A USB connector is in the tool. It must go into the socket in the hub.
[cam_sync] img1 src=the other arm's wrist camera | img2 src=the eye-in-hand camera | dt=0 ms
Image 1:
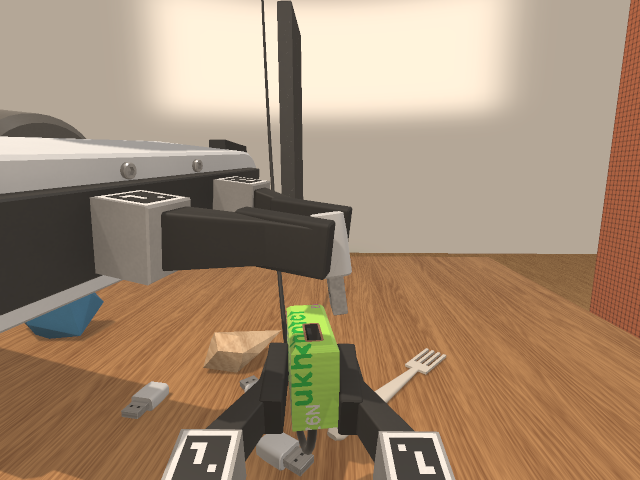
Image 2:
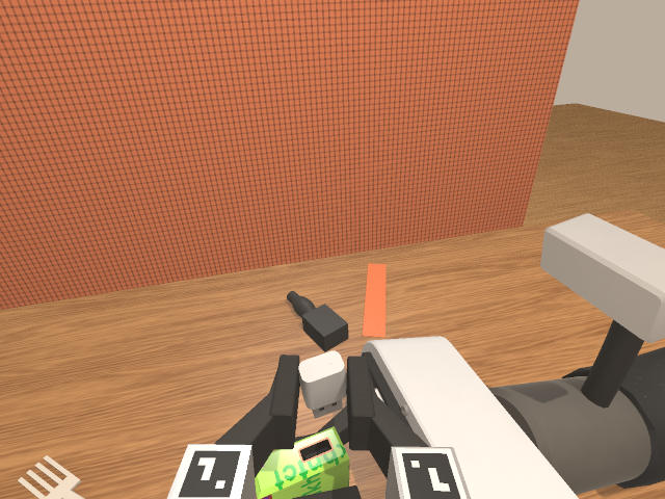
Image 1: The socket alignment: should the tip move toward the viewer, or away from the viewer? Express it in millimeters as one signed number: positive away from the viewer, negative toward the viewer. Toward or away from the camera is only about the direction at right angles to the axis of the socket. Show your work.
Image 1: tip at (338, 308), socket at (312, 331)
Image 2: tip at (327, 408), socket at (315, 449)
Let g be the gap along the axis, d the offset away from image 1's camera, and s the offset to the right in image 1
s ≈ 8.6 mm
In image 1 it looks 7.0 mm out along the axis: 0.9 g + 0.44 d - 0.02 s = 7.0
In image 2 it looks 5.6 mm across the axis (right is positive): -0.99 d - 0.17 s = 5.6
Solving: g = 11.5 mm, d = -7.1 mm
=> 7.1

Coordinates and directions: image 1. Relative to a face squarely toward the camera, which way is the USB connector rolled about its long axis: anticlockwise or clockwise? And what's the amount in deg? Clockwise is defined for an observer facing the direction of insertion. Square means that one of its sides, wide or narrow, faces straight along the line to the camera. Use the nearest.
4° anticlockwise

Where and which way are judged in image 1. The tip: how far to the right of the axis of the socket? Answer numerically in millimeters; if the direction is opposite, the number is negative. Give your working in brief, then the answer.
Tip at (338, 308), socket at (312, 331)
Gap along the axis ≈ 11.5 mm
Pushed straight in, it lands at (338, 342)
Its miss has a component of 25.9 px to the right
Scale that way ≈ 3.0 px/mm
Offset = 25.9 / 3.0 = 8.6 mm
=> 8.6

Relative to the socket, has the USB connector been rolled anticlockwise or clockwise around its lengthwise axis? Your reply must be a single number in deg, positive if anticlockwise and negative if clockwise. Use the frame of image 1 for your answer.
-4

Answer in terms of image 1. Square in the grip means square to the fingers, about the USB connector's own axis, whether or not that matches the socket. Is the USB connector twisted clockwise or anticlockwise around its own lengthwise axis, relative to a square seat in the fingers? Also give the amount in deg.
20° anticlockwise

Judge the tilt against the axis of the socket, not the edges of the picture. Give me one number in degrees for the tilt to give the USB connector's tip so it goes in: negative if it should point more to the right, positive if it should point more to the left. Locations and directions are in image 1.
+8°

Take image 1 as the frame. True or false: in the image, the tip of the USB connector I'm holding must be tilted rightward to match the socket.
False

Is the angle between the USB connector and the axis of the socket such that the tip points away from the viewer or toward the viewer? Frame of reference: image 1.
Toward
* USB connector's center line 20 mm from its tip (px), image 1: (330, 246)
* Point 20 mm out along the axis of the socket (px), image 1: (312, 276)
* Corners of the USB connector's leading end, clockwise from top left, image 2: (311, 409), (338, 398), (342, 408), (314, 419)
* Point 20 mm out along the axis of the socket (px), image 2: (314, 418)
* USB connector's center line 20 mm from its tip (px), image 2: (323, 382)
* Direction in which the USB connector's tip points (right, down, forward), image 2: [0.06, 0.77, 0.63]
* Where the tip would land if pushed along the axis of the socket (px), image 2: (327, 426)
